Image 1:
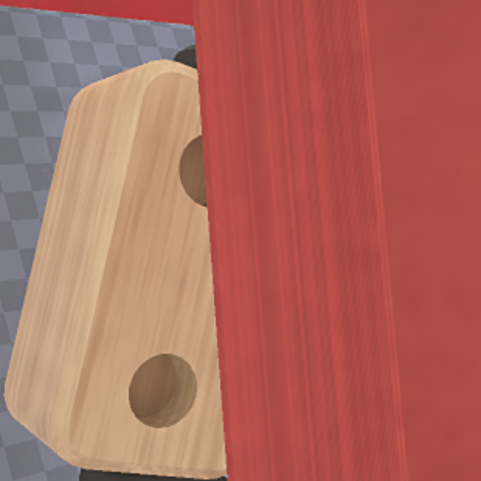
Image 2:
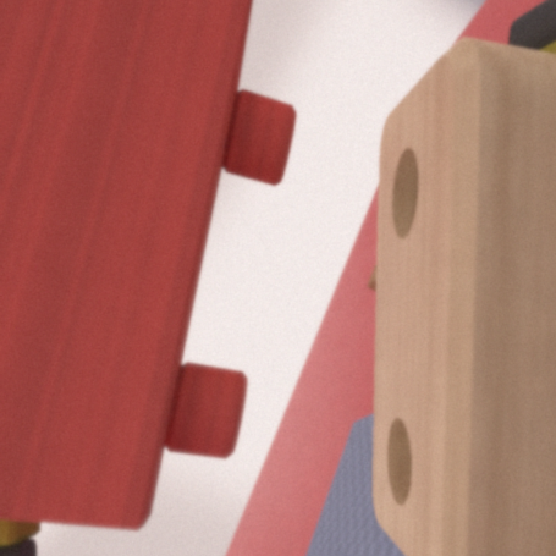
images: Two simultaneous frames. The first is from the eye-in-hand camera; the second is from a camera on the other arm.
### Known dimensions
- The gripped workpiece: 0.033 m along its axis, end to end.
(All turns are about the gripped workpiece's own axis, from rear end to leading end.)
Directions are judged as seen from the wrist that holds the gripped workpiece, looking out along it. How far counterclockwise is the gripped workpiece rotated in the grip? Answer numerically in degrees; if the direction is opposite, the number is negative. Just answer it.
0

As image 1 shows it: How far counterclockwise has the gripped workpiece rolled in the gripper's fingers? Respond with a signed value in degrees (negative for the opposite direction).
0
